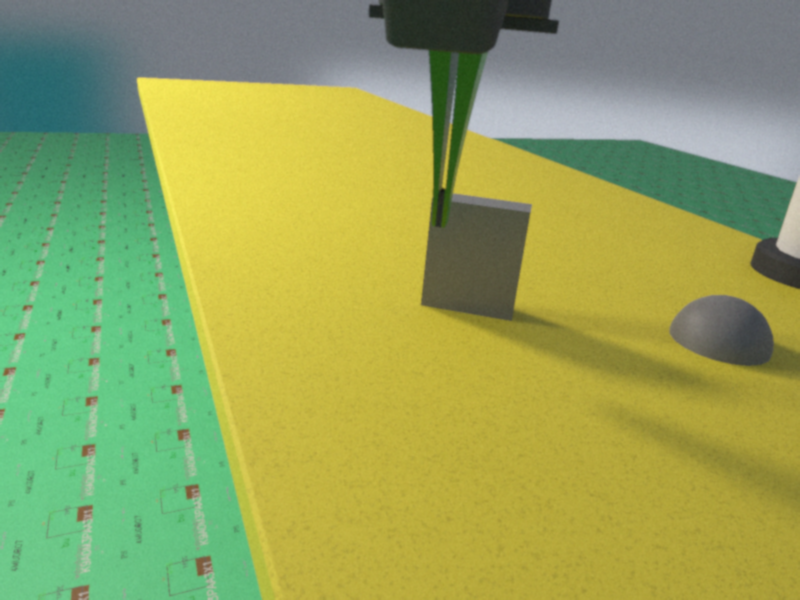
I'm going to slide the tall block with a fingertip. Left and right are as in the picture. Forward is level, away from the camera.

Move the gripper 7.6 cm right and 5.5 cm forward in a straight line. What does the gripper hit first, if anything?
The tall block
